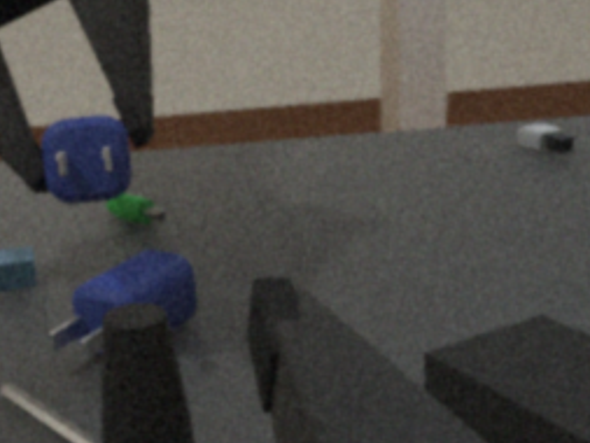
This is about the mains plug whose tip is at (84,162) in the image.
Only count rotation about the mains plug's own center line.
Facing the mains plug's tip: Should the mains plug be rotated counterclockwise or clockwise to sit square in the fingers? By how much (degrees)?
Counterclockwise, 20 deg
